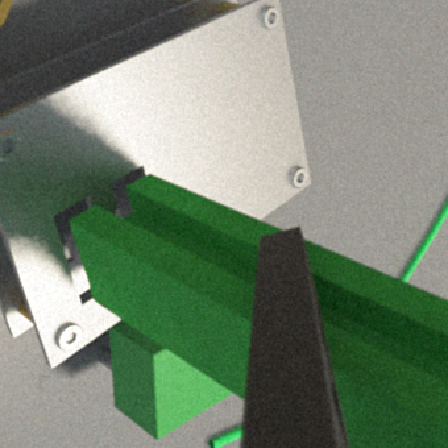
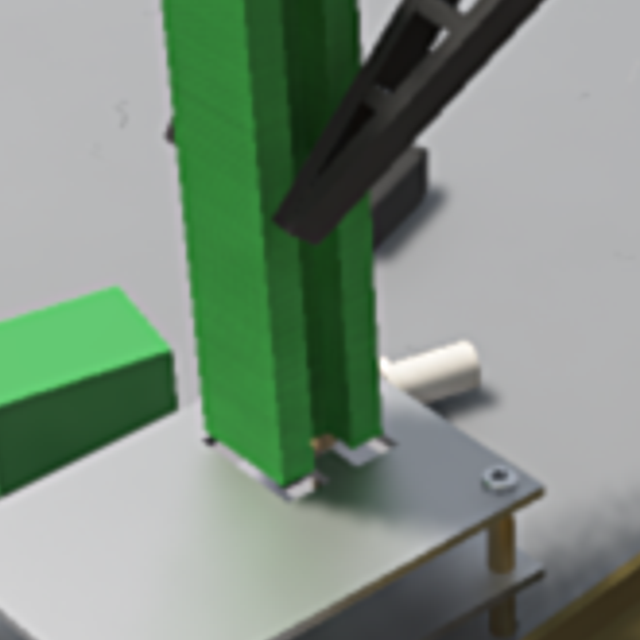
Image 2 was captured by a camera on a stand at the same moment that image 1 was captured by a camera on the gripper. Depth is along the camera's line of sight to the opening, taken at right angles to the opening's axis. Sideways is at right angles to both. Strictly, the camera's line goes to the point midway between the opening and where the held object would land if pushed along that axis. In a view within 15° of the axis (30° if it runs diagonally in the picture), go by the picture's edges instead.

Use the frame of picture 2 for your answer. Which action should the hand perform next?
Shift the grasped H-shaped piece 1 mm to the right. Then slide it straight in.
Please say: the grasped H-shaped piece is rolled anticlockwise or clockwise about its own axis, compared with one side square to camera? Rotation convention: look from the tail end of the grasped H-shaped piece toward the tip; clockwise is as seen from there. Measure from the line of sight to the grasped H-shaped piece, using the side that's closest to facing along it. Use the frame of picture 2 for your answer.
Anticlockwise
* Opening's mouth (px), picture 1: (113,234)
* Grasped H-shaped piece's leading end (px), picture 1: (121,235)
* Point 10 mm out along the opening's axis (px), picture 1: (137,247)
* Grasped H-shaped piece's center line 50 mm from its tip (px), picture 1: (268,314)
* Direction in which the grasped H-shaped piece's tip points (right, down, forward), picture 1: [-0.73, -0.15, 0.66]
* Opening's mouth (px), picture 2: (299,442)
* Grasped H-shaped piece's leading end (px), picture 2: (293,434)
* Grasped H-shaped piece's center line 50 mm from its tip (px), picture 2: (274,191)
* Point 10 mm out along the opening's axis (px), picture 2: (296,396)
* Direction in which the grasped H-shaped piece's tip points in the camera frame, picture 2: [0.03, 0.78, 0.63]
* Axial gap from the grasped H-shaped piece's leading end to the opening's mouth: 2 mm
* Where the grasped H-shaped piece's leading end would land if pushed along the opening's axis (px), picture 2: (294,443)
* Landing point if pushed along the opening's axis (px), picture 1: (116,233)
